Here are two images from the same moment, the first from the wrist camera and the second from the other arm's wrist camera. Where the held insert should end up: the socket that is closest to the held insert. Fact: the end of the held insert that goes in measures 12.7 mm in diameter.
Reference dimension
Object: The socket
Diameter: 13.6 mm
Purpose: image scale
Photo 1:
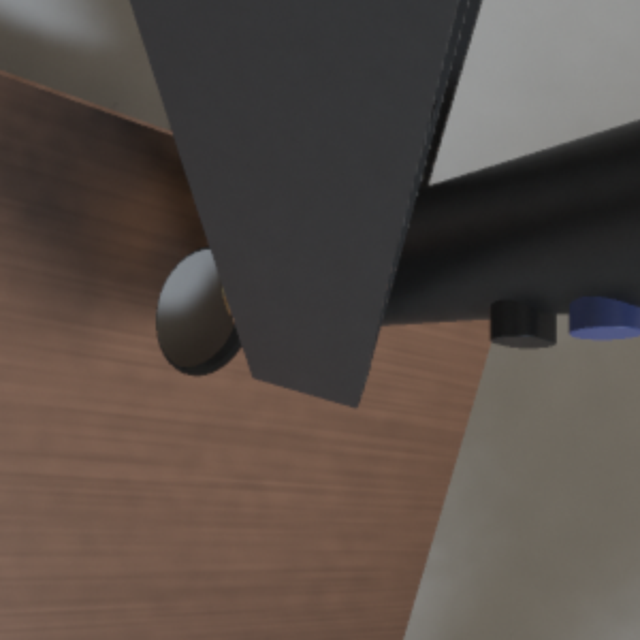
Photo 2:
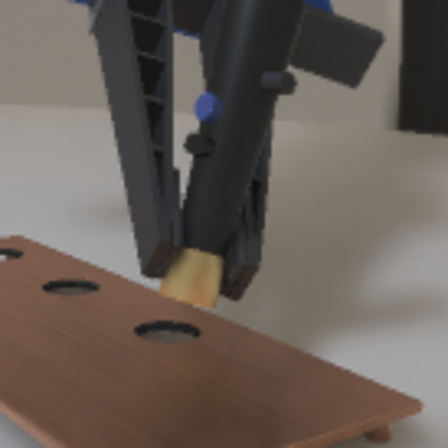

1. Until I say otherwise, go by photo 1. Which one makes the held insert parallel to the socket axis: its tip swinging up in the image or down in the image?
up

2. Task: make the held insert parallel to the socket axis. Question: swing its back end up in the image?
no

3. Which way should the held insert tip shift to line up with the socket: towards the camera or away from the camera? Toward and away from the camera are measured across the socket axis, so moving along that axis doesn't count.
towards

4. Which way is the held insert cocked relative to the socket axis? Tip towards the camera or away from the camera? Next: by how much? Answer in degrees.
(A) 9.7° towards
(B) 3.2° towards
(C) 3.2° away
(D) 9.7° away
C

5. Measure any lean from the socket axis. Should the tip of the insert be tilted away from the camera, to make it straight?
No
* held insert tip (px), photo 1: (262,287)
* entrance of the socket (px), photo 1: (207,311)
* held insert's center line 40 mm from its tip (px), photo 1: (601,224)
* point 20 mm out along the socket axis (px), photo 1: (340,355)
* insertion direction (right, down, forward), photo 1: [-0.70, -0.30, 0.65]
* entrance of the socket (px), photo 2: (167,331)
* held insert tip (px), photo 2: (186,301)
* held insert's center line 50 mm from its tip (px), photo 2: (246,77)
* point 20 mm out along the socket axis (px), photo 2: (169,240)
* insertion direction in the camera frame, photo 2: [0.01, 0.95, 0.32]
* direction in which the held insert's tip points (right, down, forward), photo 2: [-0.26, 0.96, 0.12]
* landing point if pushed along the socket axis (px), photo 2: (185,329)
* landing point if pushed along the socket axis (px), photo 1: (222,275)
